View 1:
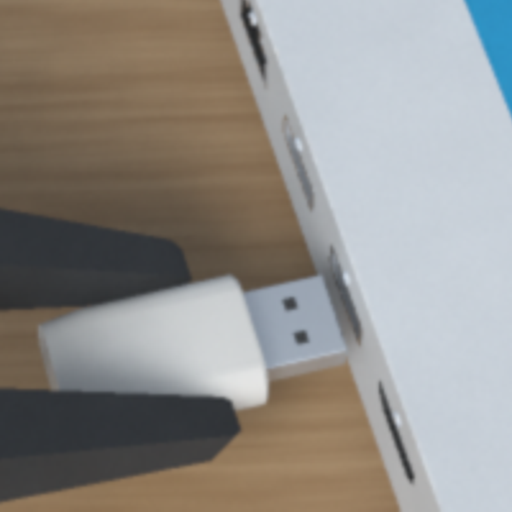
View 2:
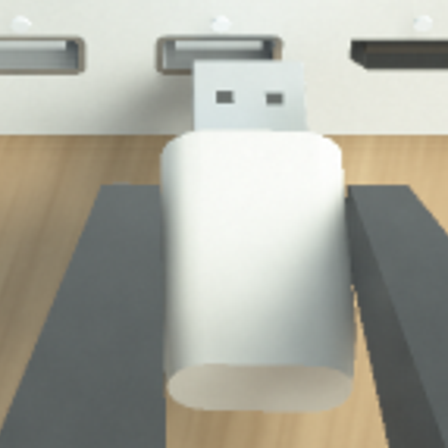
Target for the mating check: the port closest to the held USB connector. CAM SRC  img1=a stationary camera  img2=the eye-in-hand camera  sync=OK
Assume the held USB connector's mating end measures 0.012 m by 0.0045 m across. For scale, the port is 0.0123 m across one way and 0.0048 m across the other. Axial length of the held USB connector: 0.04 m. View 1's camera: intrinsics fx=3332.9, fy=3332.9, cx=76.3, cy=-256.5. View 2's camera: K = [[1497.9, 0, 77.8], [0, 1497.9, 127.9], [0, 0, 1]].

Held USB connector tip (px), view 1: (333, 319)
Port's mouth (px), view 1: (345, 295)
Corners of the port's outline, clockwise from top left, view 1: (332, 249), (360, 326), (358, 341), (331, 265)
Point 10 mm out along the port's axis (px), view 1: (277, 313)
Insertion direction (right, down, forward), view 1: [0.96, -0.22, 0.14]
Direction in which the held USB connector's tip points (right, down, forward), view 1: [0.97, -0.19, 0.16]
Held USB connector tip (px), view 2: (247, 73)
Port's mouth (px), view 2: (218, 55)
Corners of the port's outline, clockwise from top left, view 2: (163, 40), (275, 40), (272, 69), (163, 69)
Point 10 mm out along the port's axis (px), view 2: (221, 124)
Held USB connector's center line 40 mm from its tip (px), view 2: (259, 387)
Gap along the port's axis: 2.7 mm
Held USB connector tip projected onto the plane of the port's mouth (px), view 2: (246, 54)
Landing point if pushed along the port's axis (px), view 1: (352, 314)
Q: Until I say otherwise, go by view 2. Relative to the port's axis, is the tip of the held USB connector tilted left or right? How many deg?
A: Right, 1 degree
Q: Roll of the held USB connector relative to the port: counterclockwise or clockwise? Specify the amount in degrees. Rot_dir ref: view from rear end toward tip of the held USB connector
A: 0 degrees
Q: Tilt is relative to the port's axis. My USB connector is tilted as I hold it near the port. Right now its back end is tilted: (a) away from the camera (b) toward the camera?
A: b
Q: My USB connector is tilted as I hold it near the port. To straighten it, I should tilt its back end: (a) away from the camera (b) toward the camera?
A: a
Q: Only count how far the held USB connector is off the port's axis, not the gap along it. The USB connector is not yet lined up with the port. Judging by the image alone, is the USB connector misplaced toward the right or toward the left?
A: Toward the right
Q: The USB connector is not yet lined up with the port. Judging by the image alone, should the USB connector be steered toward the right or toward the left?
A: Toward the left
